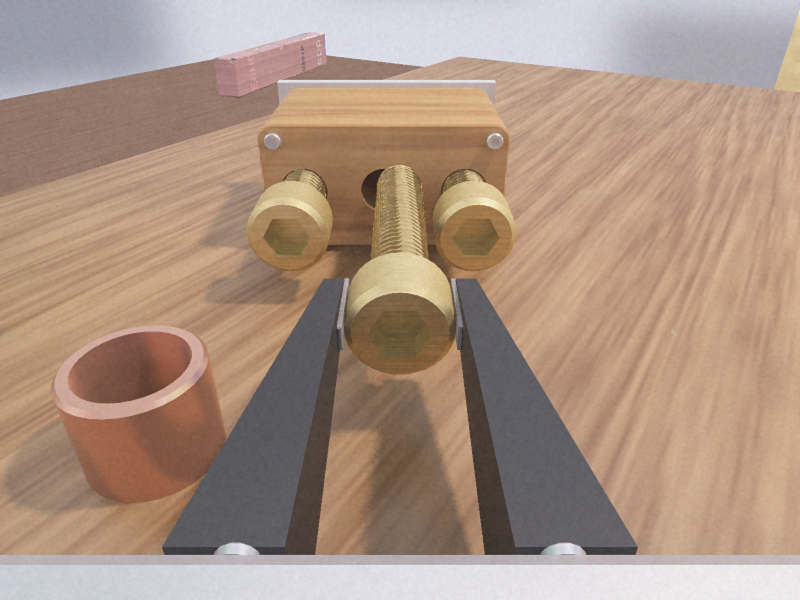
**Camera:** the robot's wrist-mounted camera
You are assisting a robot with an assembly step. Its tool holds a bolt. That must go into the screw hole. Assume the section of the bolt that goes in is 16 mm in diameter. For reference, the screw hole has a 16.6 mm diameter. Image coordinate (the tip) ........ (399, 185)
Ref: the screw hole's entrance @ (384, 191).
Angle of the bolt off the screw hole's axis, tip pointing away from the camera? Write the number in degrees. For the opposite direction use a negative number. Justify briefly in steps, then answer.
Tip at (399, 185)
50 mm back along its center line: (399, 249)
If it were straight, that would be at (399, 250)
The difference has a component of 0.8 px nearer to the camera
At about 3.19 px/mm, that's 0.8 / 3.19 = 0.3 mm
Its back end leans asin(0.3 / 50) = 0° that way
Final answer: 0
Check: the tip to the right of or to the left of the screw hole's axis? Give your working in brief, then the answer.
Tip at (399, 185), screw hole at (384, 191)
Gap along the axis ≈ 1.4 mm
Pushed straight in, it lands at (399, 184)
Its miss has a component of 14.8 px to the right
Scale that way ≈ 2.8 px/mm
Offset = 14.8 / 2.8 = 5.3 mm
Final answer: right
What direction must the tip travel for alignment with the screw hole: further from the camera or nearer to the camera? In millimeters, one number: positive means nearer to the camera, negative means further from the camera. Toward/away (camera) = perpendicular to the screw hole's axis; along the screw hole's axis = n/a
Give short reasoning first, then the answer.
Tip at (399, 185), screw hole at (384, 191)
Gap along the axis ≈ 1.4 mm
Pushed straight in, it lands at (399, 184)
Its miss has a component of 7.6 px nearer to the camera
Scale that way ≈ 2.66 px/mm
Offset = 7.6 / 2.66 = 2.9 mm
Final answer: -2.9
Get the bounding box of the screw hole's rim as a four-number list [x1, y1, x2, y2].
[361, 168, 407, 212]
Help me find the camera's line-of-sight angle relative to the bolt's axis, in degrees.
20°
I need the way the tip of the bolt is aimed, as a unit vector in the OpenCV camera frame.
[0.00, -0.52, 0.85]
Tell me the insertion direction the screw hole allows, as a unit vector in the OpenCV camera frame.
[0.00, -0.53, 0.85]
